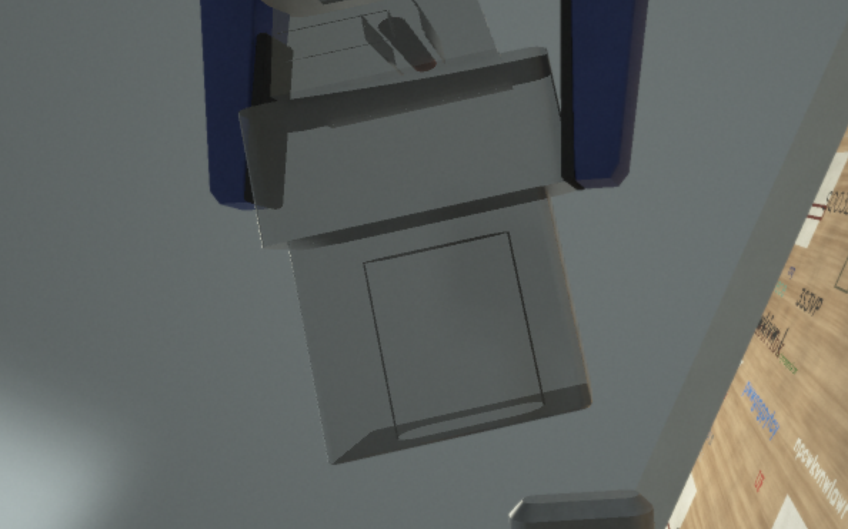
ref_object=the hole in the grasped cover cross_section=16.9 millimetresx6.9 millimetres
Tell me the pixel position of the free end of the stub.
[580, 496]
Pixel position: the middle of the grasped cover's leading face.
[471, 420]
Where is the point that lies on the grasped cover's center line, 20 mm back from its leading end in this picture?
[436, 245]
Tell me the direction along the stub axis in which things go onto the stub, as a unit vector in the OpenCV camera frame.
[0.05, 1.00, -0.08]
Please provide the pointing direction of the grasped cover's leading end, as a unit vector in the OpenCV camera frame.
[0.21, 0.97, -0.09]
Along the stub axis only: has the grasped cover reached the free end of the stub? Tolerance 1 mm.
No
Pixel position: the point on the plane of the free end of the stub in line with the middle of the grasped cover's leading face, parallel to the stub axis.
[474, 500]
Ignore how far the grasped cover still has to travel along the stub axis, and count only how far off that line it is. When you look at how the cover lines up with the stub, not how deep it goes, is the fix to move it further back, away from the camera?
No
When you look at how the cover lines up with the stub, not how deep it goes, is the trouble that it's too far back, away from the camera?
Yes
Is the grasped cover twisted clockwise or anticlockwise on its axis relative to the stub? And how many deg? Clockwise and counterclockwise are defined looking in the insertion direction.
2° clockwise
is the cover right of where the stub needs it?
no
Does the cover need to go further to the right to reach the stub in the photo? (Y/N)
Y
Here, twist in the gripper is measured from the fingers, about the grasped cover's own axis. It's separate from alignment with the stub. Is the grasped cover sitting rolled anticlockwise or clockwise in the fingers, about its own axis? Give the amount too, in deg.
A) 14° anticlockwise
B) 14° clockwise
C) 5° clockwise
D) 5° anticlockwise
A
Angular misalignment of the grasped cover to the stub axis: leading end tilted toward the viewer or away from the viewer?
Toward
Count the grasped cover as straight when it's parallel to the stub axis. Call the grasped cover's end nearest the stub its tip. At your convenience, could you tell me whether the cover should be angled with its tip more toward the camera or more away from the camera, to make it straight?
Away
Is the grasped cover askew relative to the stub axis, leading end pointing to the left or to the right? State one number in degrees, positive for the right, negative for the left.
10
